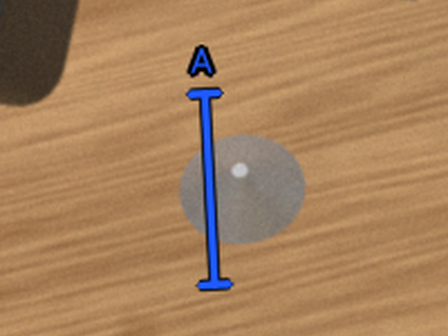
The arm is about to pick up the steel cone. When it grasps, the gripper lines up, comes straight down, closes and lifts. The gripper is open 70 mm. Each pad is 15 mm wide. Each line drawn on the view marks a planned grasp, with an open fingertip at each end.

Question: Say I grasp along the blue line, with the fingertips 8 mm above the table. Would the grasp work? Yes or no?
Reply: No
